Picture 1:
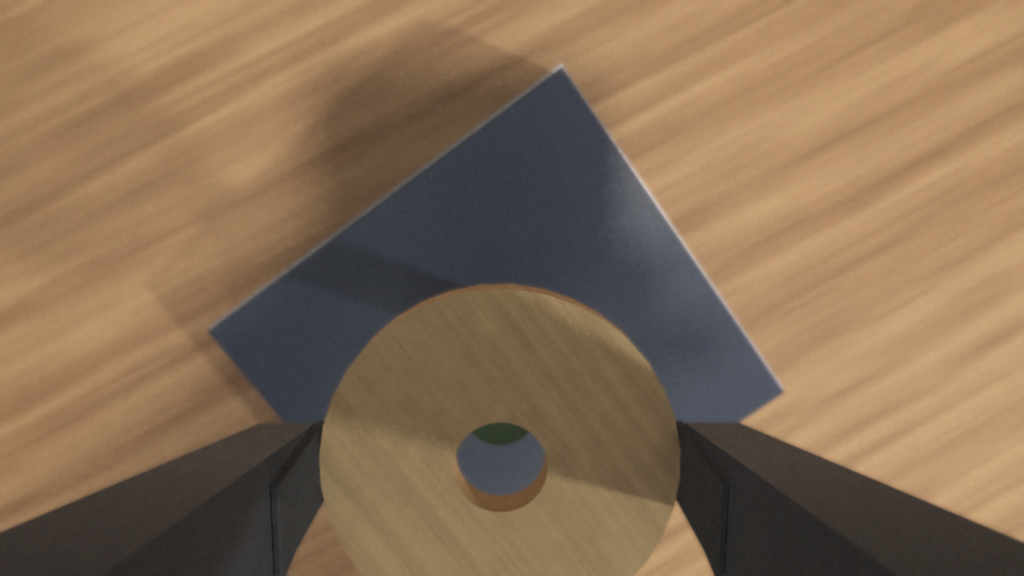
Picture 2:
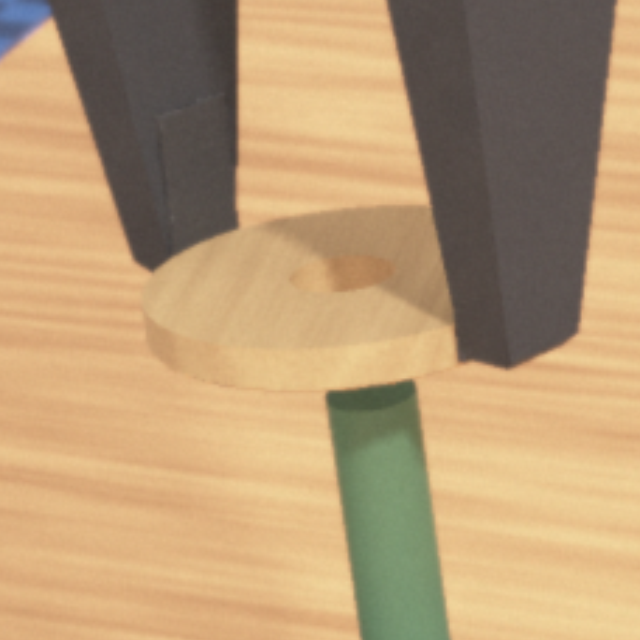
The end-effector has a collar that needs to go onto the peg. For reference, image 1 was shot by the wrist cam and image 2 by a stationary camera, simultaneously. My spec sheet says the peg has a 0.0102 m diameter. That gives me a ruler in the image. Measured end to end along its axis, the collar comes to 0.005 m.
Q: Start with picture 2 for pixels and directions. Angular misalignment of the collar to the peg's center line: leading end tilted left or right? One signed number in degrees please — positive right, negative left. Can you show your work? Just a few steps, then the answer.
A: Leading end at [346, 315]
10 mm back along its center line: [337, 228]
If it were straight, that would be at [334, 230]
The difference has a component of 3.3 px right
At about 9.44 px/mm, that's 3.3 / 9.44 = 0.3 mm
Its back end leans asin(0.3 / 10) = 2° that way, so its leading end points left
Final answer: -2
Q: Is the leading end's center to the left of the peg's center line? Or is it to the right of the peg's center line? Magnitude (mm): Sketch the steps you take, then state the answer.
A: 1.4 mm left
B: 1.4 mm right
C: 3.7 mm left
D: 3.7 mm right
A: Leading end at [346, 315], peg at [370, 392]
Gap along the axis ≈ 9.9 mm
Pushed straight on, it lands at [358, 398]
Its miss has a component of 12.9 px left
Scale that way ≈ 9.23 px/mm
Offset = 12.9 / 9.23 = 1.4 mm
Final answer: A
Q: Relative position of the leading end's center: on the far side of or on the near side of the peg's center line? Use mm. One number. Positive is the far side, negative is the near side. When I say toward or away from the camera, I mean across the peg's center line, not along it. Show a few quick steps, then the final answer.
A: Picture 2: leading end at [346, 315], peg at [370, 392]
Picture 1: leading end at [500, 453], peg at [500, 411]
Let g be the gap along the axis, d the offset away from picture 2's camera, and s the offset to the right in picture 2
s ≈ -1.4 mm
In picture 2 it looks 8.6 mm out along the axis: 0.92 g + 0.4 d = 8.6
In picture 1 it looks 5.3 mm out along the axis: 0.35 g - 0.61 d - 0.71 s = 5.3
Solving: g = 9.9 mm, d = -1.4 mm
Final answer: -1.4
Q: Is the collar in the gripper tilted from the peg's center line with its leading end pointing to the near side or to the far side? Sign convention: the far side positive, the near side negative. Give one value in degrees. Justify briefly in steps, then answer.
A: Leading end at [346, 315]
10 mm back along its center line: [337, 228]
If it were straight, that would be at [334, 230]
The difference has a component of 1.1 px to the far side
At about 3.35 px/mm, that's 1.1 / 3.35 = 0.3 mm
Its back end leans asin(0.3 / 10) = 2° that way, so its leading end points to the near side
Final answer: -2
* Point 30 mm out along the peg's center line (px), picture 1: [500, 518]
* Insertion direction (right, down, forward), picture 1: [-0.02, -0.19, 0.98]
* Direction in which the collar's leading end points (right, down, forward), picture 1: [-0.01, -0.14, 0.99]
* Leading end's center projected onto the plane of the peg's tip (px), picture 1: [500, 423]
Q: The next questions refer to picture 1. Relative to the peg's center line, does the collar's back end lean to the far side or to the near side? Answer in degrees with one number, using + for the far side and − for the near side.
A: -3
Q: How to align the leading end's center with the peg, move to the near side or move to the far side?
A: Near side
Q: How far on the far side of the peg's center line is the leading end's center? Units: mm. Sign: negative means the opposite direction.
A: 1.9
